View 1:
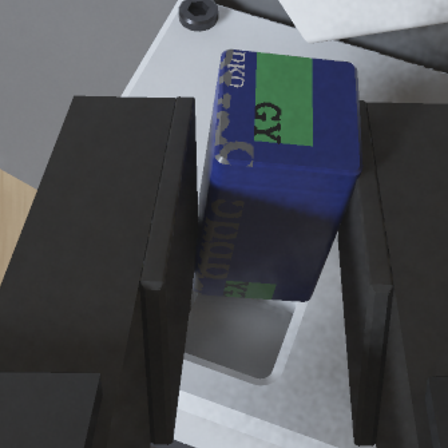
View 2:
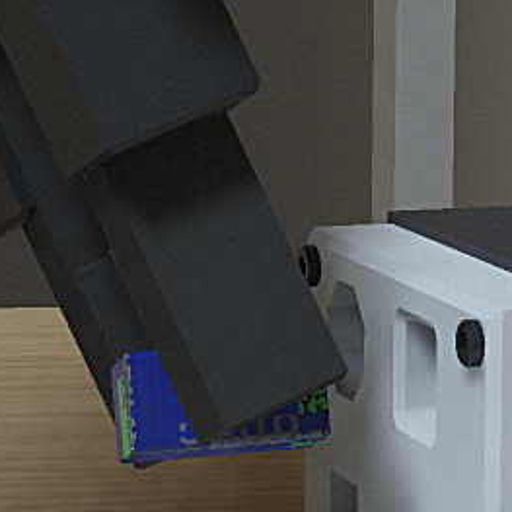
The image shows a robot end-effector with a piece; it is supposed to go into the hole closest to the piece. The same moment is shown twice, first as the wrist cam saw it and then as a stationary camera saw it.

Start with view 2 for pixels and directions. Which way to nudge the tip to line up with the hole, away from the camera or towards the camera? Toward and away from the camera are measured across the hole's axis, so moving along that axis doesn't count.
towards
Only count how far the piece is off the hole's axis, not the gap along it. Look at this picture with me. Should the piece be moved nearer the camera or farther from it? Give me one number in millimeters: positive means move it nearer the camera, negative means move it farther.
+2.0 mm
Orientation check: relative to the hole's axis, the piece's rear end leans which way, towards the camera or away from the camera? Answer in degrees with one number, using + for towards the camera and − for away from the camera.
-5
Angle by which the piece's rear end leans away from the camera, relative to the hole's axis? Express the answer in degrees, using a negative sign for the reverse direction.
5
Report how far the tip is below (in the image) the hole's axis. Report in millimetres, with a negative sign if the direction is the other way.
1.5
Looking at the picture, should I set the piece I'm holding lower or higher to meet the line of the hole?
higher
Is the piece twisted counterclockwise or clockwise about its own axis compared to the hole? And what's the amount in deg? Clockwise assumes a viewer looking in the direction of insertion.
counterclockwise, 19 deg
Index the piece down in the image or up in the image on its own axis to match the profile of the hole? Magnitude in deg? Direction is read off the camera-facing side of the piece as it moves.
down, 19 deg
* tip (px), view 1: (253, 245)
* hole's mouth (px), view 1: (234, 306)
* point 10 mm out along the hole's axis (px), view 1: (235, 272)
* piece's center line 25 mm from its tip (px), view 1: (284, 129)
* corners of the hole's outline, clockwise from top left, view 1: (202, 240), (306, 275), (268, 378), (157, 338)
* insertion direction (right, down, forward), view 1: [-0.08, 0.62, 0.78]
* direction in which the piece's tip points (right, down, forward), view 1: [-0.17, 0.62, 0.77]
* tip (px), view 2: (316, 393)
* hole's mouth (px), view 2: (414, 376)
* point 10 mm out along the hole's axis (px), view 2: (350, 380)
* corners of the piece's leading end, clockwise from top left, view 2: (300, 351), (322, 336), (331, 436), (310, 448)
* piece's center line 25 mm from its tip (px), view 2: (148, 406)
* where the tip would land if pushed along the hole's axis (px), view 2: (410, 387)
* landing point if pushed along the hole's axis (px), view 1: (249, 298)
